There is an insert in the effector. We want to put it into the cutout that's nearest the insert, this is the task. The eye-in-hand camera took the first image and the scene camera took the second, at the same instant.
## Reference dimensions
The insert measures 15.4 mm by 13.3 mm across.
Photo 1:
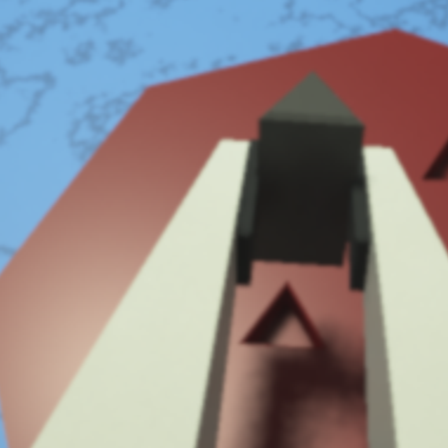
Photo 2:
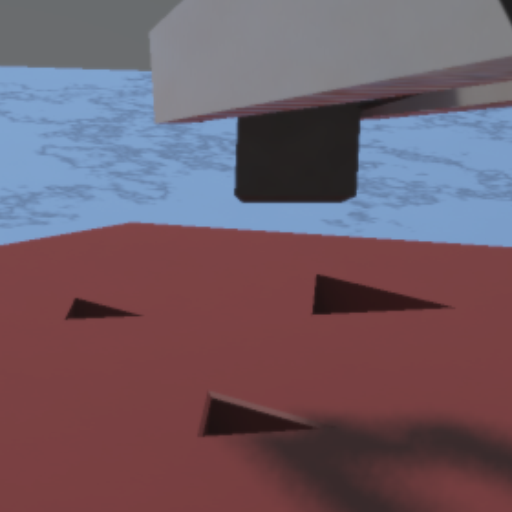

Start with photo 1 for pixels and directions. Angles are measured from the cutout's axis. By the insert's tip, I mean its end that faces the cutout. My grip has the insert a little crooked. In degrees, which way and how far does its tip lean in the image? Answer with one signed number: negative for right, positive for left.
2°
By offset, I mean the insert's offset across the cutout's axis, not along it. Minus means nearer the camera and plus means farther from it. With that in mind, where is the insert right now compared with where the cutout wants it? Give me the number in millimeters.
+1.4 mm
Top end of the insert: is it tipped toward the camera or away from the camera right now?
away
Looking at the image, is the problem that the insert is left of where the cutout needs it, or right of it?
It's right of it.
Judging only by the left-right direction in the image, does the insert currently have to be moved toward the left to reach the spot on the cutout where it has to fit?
Yes
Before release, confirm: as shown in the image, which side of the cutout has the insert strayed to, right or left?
Right
